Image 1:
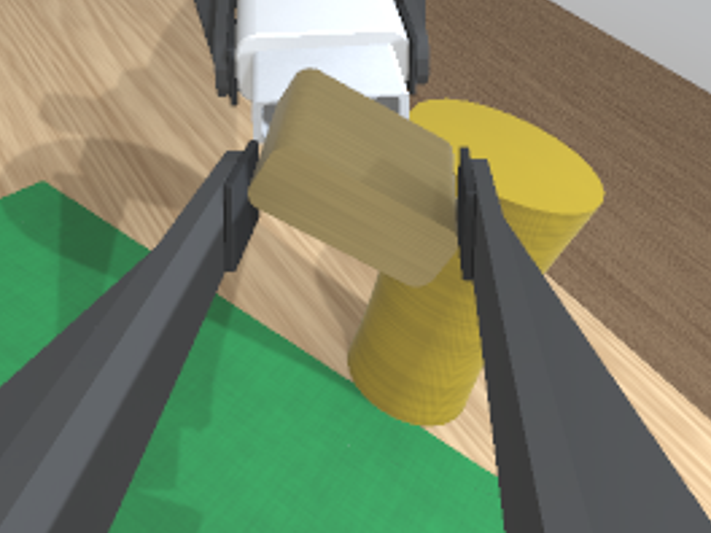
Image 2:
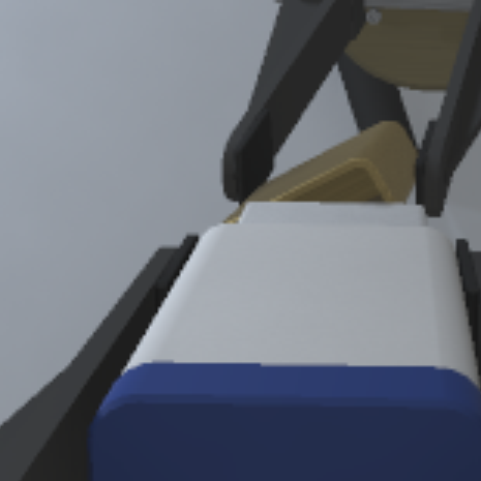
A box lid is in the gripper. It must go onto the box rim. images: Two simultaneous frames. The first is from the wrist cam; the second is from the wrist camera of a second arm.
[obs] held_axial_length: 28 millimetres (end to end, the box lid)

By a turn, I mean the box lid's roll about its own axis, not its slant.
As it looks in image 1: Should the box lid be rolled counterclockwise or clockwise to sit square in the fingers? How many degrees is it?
30.8° counterclockwise
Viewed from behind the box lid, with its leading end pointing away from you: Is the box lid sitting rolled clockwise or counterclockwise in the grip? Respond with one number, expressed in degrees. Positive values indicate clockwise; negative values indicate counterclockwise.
30.8
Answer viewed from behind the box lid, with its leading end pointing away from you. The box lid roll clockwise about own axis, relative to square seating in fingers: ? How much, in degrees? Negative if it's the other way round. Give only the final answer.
30.8
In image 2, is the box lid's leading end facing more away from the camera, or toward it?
Toward
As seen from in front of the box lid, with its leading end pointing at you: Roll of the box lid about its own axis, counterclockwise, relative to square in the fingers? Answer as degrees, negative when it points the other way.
30.8
